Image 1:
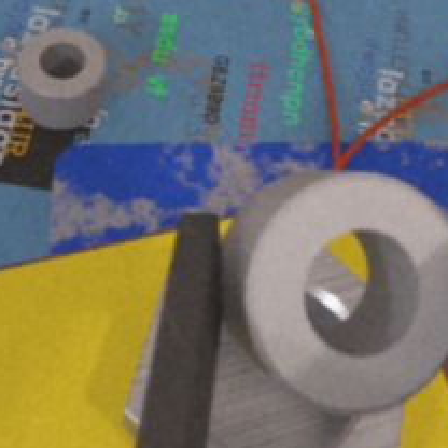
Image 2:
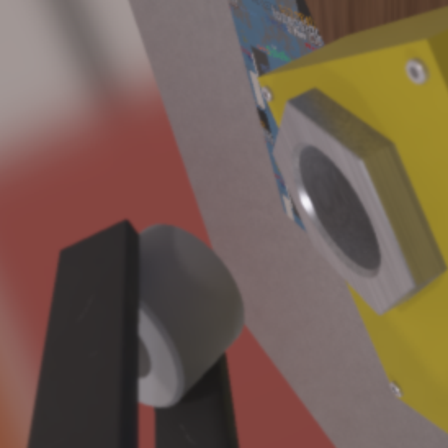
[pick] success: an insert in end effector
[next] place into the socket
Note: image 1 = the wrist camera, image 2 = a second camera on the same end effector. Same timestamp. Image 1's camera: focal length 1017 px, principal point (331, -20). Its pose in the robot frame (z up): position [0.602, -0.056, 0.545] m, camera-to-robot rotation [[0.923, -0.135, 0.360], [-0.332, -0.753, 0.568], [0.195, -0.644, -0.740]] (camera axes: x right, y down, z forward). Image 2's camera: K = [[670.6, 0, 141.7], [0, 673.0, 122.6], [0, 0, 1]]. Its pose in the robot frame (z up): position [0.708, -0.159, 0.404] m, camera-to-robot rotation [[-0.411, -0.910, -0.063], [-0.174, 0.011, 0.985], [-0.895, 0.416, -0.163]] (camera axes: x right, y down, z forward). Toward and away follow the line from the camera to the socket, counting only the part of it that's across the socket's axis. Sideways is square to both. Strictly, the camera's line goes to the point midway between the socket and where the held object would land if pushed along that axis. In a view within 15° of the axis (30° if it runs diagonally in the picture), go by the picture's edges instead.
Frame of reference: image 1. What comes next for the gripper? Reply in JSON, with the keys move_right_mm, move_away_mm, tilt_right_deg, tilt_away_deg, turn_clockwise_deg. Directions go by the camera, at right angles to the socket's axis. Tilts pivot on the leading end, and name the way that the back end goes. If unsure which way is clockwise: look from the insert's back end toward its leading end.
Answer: {"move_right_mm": 0.0, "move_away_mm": 0.0, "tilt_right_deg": -18, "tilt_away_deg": 26, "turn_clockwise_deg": 0}
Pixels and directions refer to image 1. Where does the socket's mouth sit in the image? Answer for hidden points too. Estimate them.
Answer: (277, 365)
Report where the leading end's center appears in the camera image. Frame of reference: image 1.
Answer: (316, 273)
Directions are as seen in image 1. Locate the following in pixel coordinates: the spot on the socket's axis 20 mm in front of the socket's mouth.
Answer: (293, 327)
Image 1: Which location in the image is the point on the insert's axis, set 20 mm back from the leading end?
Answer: (353, 288)
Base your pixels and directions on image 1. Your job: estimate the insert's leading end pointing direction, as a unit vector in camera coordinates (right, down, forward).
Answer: [-0.30, 0.16, 0.94]
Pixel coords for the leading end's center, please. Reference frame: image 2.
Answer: (186, 285)
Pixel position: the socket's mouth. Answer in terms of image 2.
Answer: (332, 210)
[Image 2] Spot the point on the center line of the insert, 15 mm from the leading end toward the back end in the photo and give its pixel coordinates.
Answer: (147, 320)
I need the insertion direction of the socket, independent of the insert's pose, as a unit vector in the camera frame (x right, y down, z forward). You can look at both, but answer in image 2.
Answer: [0.89, -0.42, 0.16]
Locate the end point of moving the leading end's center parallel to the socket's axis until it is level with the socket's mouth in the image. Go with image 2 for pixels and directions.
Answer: (332, 210)
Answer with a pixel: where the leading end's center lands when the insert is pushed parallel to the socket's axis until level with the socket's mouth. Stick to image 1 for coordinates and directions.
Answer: (277, 365)
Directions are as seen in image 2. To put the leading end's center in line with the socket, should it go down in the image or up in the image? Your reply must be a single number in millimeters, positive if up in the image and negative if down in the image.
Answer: 0.0
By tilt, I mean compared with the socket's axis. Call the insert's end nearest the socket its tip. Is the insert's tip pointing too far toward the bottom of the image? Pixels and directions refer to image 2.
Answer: No
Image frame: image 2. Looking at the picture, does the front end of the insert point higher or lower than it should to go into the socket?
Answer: higher
